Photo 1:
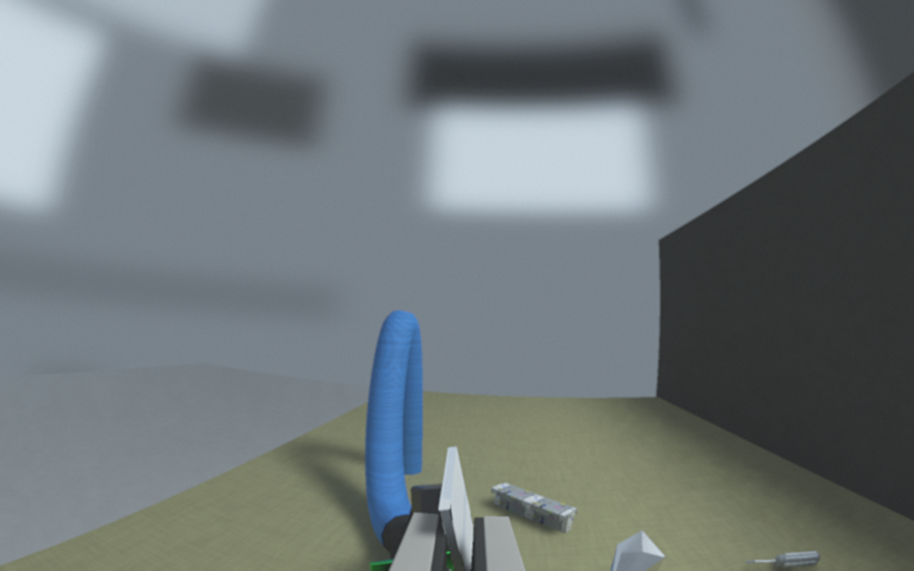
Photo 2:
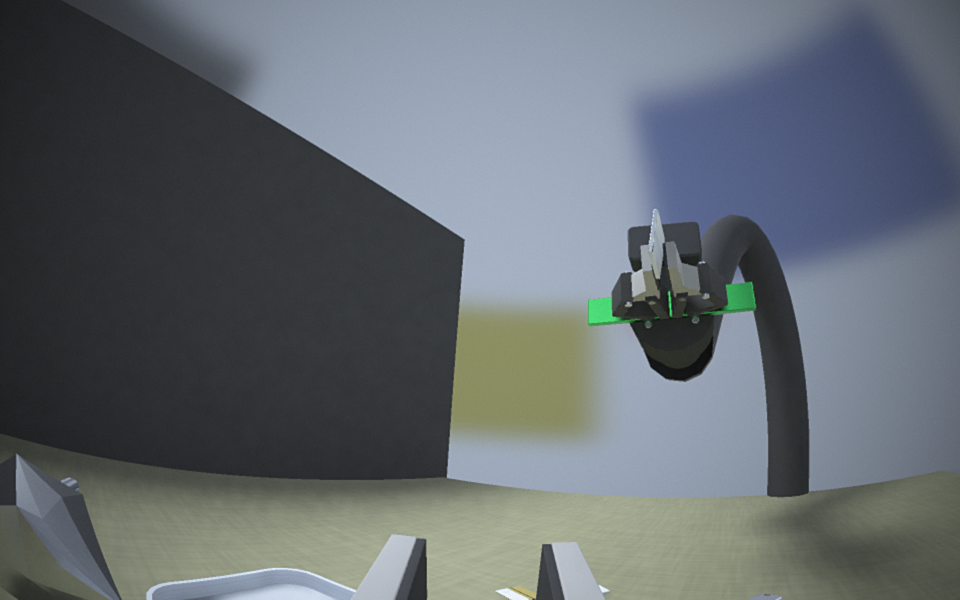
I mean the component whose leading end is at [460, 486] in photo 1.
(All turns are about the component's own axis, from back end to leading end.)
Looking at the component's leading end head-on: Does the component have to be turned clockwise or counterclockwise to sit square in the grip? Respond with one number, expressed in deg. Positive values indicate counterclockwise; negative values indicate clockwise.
13
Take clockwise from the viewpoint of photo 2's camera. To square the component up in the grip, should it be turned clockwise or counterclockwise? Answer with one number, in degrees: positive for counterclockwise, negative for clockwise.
13
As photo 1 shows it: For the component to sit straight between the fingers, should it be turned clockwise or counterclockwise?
Clockwise
